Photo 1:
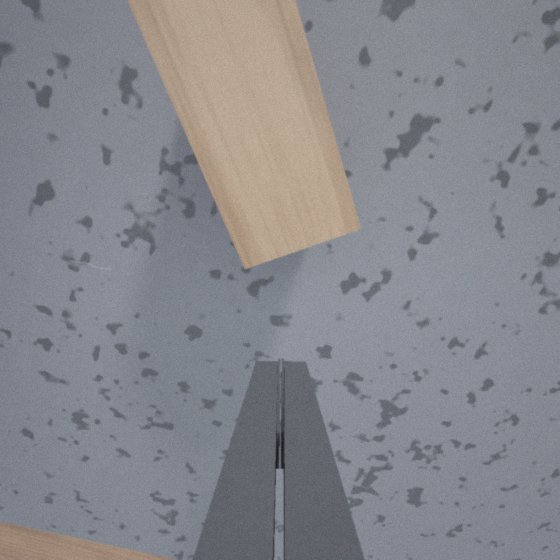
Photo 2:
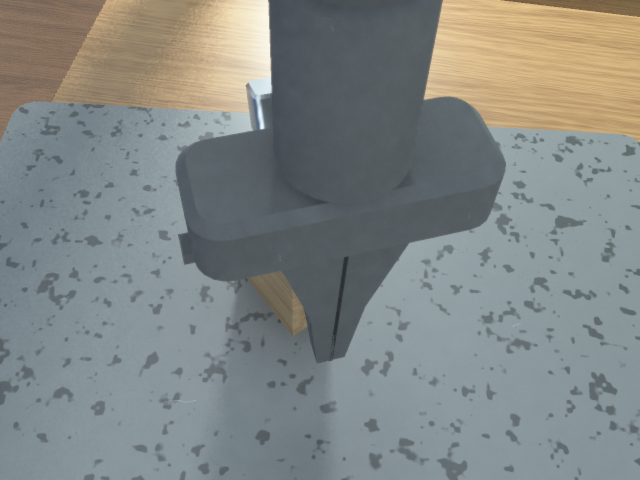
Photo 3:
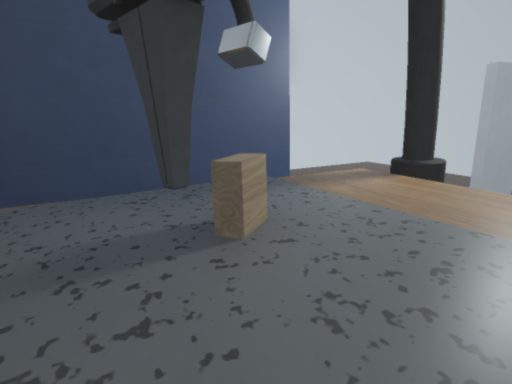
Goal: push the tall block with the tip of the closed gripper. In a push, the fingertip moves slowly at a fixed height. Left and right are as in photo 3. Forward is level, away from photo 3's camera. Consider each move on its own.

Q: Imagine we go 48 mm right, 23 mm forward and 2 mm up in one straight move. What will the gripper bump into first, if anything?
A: The tall block

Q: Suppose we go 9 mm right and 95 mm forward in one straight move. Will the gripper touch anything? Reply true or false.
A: false

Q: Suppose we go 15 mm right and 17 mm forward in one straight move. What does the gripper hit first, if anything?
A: Nothing

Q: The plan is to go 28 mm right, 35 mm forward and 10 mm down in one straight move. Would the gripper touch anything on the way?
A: Yes.

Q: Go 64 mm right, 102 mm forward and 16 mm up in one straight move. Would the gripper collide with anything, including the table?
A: Yes.

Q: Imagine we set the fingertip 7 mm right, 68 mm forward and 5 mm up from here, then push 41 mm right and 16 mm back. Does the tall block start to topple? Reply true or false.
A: true
